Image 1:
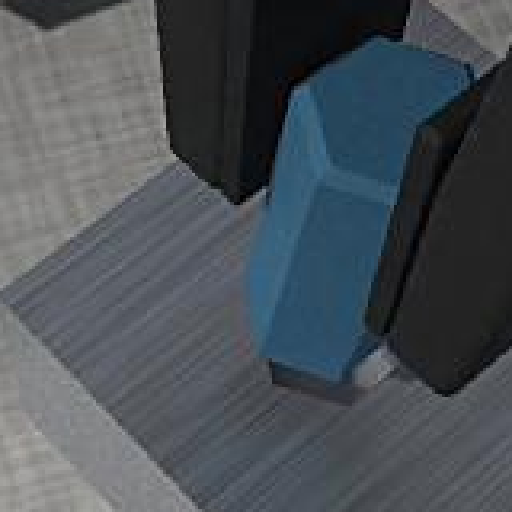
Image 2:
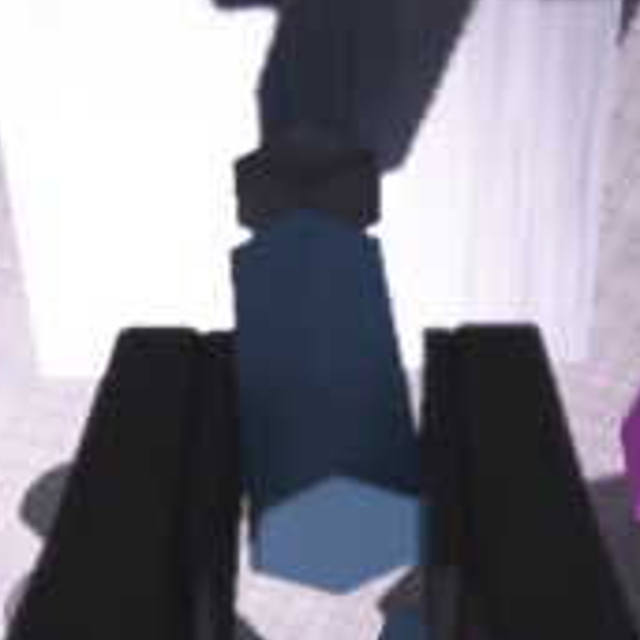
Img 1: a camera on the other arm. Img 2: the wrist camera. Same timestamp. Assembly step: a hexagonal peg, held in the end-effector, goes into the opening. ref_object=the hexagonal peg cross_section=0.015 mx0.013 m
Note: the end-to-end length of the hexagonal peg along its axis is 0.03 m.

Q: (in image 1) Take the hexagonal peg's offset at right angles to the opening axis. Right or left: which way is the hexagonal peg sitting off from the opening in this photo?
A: left
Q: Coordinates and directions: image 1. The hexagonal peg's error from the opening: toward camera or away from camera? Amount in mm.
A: Toward camera, 2 mm.
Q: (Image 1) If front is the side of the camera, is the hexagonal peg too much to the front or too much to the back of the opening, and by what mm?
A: Too much to the front, 2 mm.
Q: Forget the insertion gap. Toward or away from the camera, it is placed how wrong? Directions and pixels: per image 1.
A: Too much toward the camera
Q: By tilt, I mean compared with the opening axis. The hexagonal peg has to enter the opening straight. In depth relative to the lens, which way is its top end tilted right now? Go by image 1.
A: Toward the lens
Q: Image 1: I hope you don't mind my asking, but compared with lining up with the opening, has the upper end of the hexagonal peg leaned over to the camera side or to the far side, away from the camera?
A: Camera side
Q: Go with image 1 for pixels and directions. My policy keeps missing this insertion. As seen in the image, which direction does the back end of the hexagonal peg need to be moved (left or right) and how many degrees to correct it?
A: Left, 4 degrees
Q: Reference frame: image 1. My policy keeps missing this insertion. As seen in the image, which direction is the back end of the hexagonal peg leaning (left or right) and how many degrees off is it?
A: Right, 4 degrees
